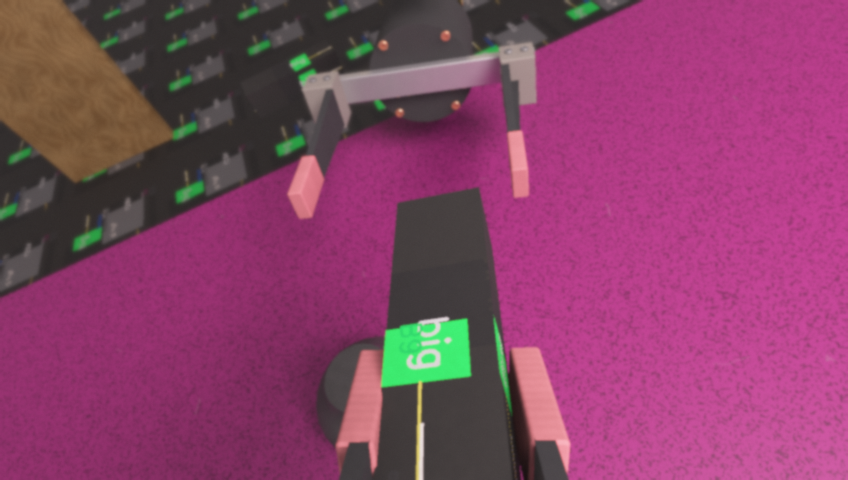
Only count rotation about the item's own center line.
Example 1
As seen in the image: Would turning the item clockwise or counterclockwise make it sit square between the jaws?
clockwise
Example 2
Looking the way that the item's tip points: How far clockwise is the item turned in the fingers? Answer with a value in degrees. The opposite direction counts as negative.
-11
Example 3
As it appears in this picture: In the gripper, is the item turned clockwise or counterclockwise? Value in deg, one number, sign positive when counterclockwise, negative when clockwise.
+11
